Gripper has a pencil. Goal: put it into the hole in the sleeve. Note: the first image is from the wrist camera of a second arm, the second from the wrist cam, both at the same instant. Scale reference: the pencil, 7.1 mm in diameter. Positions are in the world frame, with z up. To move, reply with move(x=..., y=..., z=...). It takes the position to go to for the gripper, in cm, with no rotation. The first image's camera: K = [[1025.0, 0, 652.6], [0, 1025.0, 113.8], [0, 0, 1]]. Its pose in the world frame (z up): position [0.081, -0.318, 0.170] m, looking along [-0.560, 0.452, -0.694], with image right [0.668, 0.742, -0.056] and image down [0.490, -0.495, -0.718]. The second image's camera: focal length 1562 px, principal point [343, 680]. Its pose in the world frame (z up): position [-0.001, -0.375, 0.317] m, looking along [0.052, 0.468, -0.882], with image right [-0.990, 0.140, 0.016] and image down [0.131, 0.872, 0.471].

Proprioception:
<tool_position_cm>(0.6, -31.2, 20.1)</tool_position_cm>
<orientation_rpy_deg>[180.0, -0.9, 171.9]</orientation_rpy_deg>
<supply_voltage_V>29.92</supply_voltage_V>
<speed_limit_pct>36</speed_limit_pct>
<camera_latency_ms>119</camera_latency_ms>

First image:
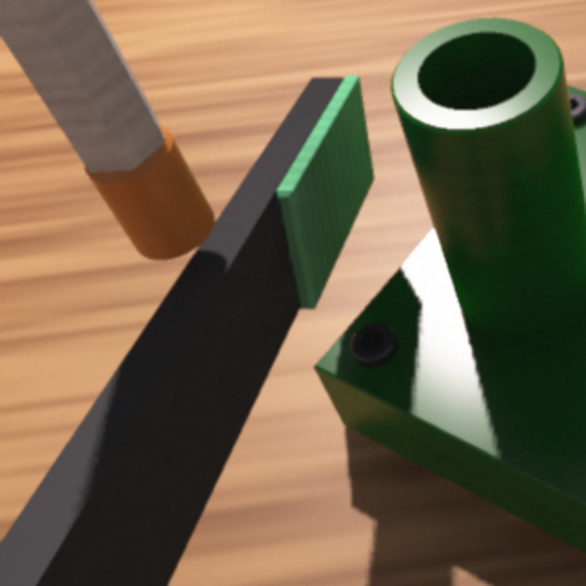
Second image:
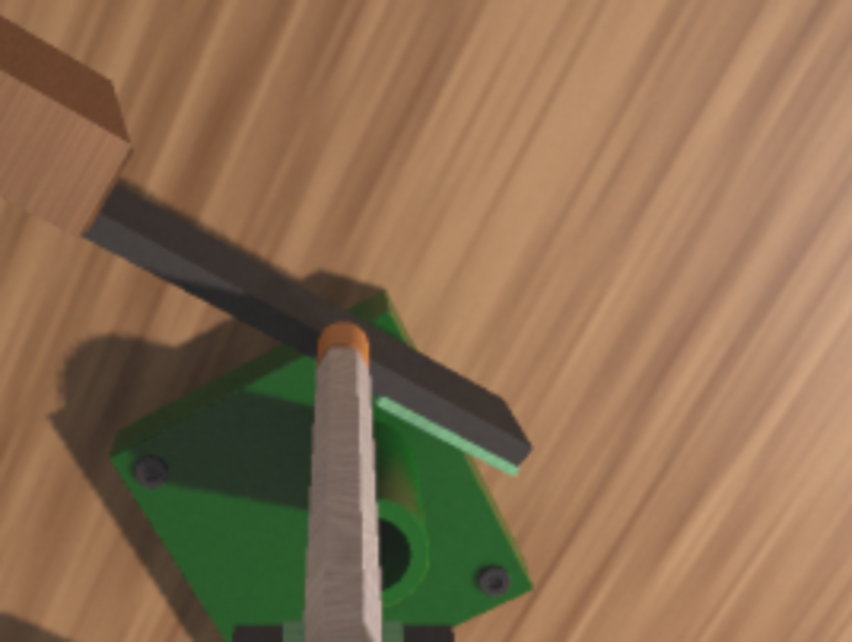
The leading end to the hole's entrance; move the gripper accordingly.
move(x=0.7, y=-27.9, z=20.1)
